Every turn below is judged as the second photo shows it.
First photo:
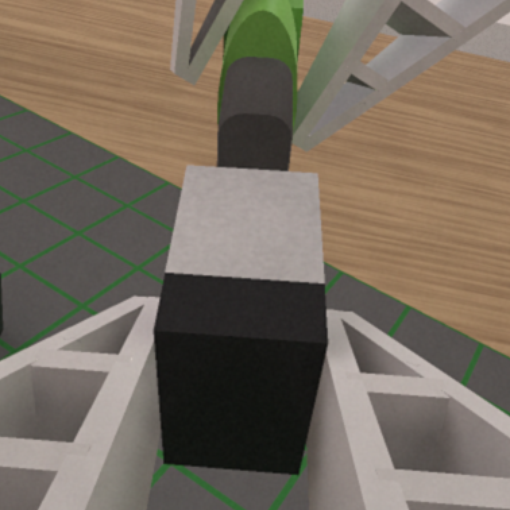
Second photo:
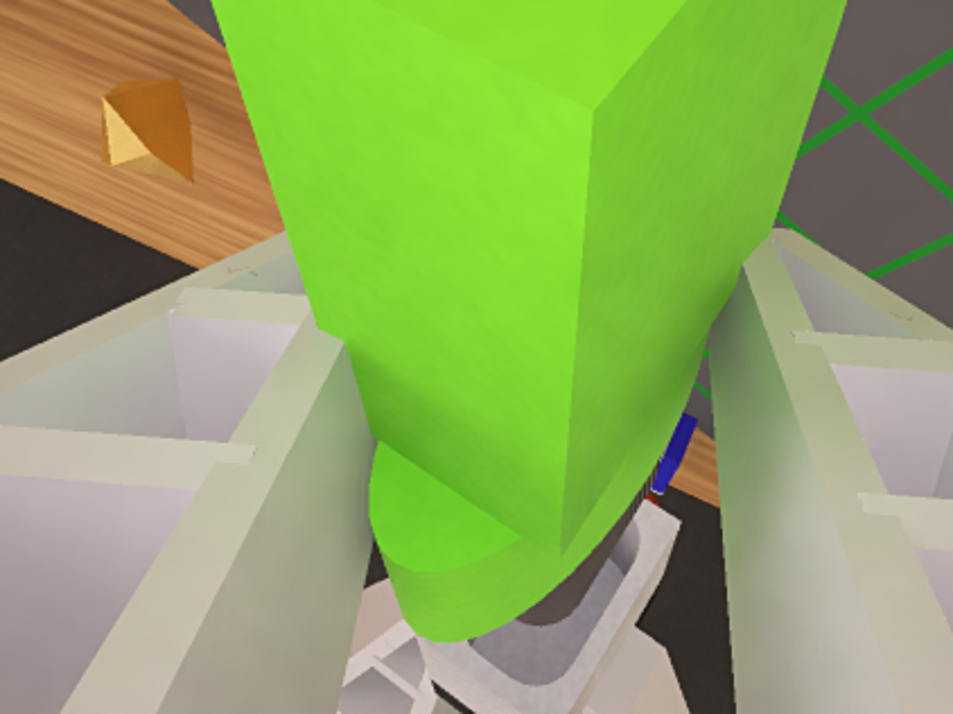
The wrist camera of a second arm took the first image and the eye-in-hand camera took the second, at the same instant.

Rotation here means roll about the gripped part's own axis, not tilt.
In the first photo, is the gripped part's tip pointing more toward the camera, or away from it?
Toward
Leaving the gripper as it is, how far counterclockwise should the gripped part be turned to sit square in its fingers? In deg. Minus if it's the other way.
+30
